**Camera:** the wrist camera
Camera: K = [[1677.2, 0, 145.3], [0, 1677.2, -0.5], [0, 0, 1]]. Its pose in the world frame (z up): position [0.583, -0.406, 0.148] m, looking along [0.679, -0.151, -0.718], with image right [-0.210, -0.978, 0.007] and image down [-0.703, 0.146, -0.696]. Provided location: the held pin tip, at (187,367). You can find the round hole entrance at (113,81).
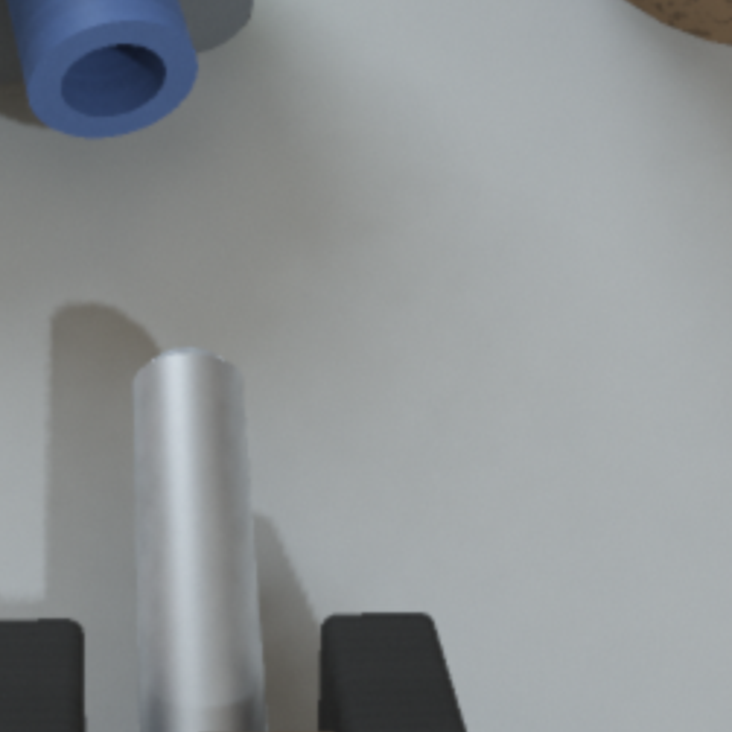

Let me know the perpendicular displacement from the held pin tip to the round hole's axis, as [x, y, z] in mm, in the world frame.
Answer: [0.0, 0.2, 2.8]
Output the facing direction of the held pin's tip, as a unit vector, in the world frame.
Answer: [0.98, -0.19, 0.00]
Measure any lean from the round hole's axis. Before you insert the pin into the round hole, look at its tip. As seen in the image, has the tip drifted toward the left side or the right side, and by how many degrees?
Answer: The right side, 11 degrees
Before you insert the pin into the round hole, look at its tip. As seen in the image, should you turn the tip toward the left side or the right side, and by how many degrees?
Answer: The left side, 11 degrees
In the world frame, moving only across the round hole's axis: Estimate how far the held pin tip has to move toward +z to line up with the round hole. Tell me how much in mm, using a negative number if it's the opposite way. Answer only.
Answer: 3
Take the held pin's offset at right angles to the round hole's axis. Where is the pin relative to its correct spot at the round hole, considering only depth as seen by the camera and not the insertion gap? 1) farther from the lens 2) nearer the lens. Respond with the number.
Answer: 1
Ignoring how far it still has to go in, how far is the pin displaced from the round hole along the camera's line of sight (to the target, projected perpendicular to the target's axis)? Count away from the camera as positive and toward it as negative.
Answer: +3 mm
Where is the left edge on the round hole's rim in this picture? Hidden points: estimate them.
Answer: (61,95)
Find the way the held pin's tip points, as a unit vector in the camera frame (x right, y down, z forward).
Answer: [-0.02, -0.72, 0.69]
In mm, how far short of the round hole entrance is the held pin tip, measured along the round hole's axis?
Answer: 33 mm
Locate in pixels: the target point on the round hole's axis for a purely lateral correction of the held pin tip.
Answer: (185,350)
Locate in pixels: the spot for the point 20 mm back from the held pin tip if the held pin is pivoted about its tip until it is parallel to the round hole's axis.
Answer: (241,570)
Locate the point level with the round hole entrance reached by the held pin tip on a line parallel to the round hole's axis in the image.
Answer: (115,98)
